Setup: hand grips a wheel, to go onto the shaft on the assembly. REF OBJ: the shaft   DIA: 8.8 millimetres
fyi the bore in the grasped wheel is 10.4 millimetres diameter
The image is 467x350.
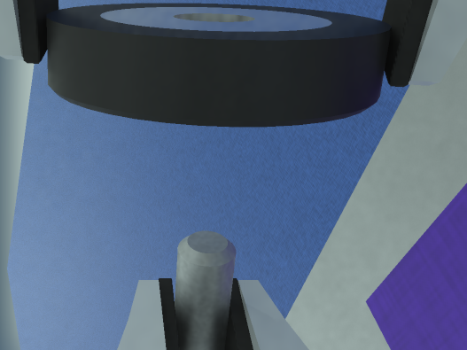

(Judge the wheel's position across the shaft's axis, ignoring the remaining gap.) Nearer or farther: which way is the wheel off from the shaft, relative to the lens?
Farther

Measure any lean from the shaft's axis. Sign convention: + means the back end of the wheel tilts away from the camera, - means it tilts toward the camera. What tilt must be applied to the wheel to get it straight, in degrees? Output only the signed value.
-10

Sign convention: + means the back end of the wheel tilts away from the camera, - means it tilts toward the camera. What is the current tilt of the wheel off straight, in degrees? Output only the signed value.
+10

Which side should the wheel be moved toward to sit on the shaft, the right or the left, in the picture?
right
